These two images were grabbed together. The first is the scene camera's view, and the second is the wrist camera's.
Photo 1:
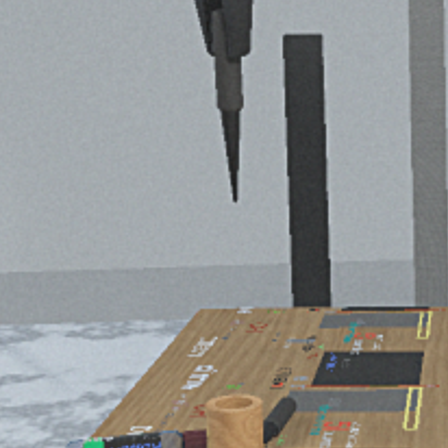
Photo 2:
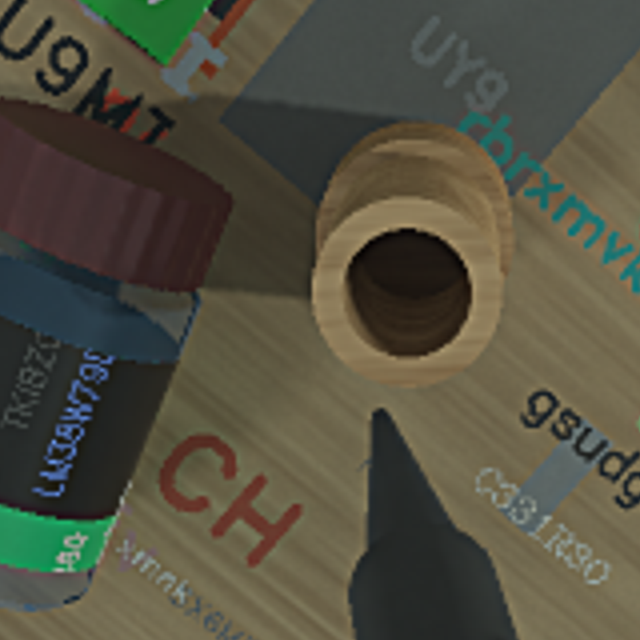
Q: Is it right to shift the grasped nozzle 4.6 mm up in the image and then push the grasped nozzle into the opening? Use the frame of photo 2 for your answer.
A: No. That move goes the wrong way. Tilt the grasped nozzle's rear end 6° left and 4° up in the image, pivoting on its tip. Move the grasped nozzle 4.6 mm down in the image. Then slide it straight in.
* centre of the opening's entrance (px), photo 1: (233, 403)
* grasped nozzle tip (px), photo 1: (235, 202)
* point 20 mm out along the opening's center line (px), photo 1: (231, 352)
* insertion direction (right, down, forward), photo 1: [0.02, 0.99, 0.15]
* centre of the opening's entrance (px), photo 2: (407, 293)
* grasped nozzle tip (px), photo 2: (380, 417)
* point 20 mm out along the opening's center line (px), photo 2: (402, 329)
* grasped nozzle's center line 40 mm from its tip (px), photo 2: (428, 613)
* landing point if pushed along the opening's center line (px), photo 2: (406, 253)
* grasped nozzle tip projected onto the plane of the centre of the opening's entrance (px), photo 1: (244, 400)

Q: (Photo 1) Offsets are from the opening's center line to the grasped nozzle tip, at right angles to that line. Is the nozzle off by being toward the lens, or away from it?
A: Away from the lens, 2.3 mm.

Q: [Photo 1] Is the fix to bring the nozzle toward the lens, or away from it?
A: Toward the lens, 2.3 mm.

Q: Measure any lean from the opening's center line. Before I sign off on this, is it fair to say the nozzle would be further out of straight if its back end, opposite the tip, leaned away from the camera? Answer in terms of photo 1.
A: No
